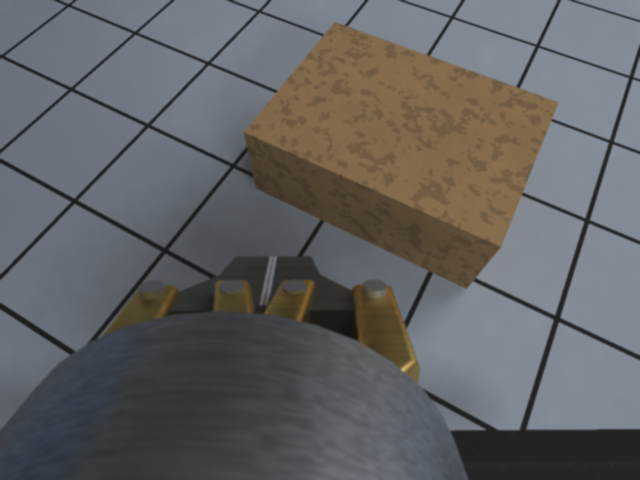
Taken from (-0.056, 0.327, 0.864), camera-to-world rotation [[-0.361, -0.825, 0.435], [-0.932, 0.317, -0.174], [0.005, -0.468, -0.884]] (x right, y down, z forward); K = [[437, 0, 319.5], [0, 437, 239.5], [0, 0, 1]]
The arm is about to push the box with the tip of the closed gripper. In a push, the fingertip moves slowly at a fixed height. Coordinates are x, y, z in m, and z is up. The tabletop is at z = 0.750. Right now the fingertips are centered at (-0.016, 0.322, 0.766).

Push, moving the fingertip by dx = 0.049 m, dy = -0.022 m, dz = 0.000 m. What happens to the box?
It slides, and turns clockwise by about 30° (seen from above).

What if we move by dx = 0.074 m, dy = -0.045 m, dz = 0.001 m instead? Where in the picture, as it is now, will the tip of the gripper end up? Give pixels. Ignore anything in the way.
(333, 44)

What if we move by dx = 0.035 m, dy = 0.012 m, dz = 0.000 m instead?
(190, 192)

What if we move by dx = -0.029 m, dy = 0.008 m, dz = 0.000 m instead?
(283, 428)
